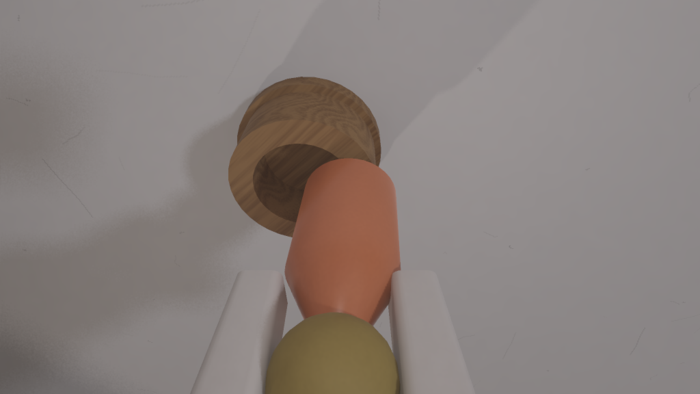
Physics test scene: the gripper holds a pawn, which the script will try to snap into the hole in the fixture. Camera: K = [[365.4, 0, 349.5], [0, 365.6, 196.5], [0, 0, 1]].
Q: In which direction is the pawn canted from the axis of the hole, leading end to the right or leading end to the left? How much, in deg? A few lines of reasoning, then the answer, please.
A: Leading end at (350, 195)
50 mm back along its center line: (333, 379)
If it were straight, that would be at (344, 379)
The difference has a component of 11.5 px to the left
At about 5.86 px/mm, that's 11.5 / 5.86 = 2.0 mm
Its rear end leans asin(2.0 / 50) = 2° that way, so its leading end points to the right
=> Right, 2°
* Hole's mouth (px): (303, 186)
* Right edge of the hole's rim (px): (352, 192)
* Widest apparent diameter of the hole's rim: 100 px
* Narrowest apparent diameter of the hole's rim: 78 px
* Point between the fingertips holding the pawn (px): (337, 290)
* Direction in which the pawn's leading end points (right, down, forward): [0.06, -0.63, 0.78]
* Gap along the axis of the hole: 3.1 mm
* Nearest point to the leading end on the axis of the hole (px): (301, 193)
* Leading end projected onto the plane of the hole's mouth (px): (350, 188)
